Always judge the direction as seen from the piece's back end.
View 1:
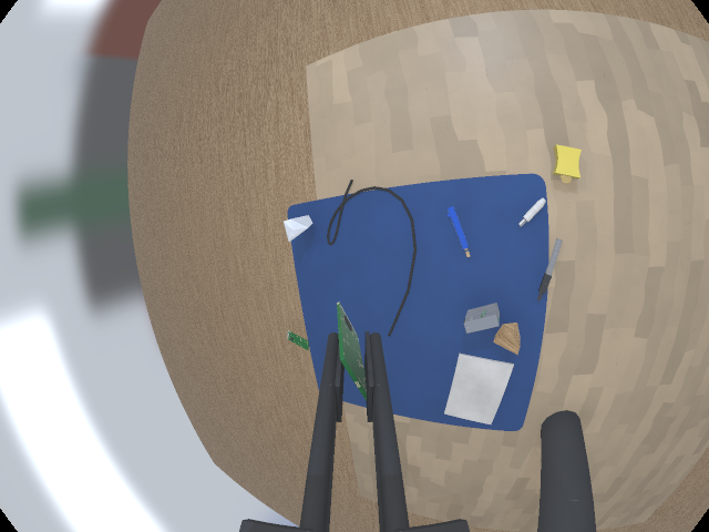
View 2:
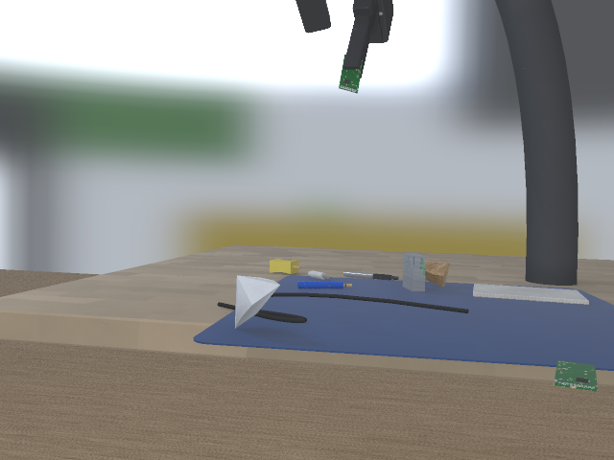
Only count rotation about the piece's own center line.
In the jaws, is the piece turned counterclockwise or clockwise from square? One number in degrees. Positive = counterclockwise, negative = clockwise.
25
